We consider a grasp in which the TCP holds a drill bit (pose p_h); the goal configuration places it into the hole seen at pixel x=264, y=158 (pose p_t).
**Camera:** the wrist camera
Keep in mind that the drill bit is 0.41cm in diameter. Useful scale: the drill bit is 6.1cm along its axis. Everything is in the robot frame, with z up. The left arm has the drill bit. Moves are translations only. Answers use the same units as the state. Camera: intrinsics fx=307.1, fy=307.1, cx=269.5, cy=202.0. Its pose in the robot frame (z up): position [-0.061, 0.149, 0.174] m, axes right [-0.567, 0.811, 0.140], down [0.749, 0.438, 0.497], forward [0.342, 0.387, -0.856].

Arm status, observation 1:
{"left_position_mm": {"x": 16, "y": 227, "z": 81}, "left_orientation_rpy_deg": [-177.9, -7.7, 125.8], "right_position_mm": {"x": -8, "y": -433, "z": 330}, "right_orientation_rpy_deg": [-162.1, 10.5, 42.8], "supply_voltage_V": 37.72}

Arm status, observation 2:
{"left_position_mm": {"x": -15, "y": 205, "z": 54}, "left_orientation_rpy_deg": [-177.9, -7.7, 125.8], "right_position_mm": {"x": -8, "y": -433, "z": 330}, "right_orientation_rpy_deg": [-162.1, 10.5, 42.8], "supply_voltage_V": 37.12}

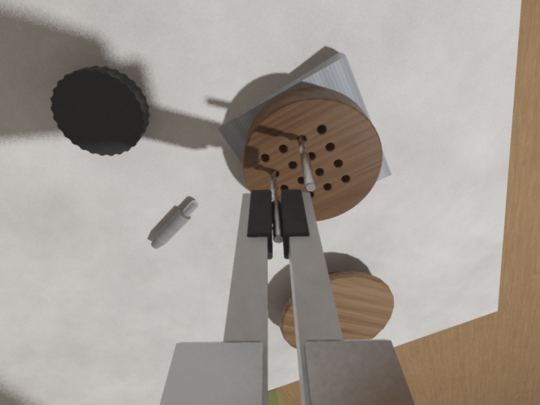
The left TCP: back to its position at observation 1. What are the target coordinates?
{"x": 16, "y": 227, "z": 81}
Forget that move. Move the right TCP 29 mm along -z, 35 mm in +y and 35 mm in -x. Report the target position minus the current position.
{"x": -35, "y": 35, "z": -29}
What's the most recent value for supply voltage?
37.12 V
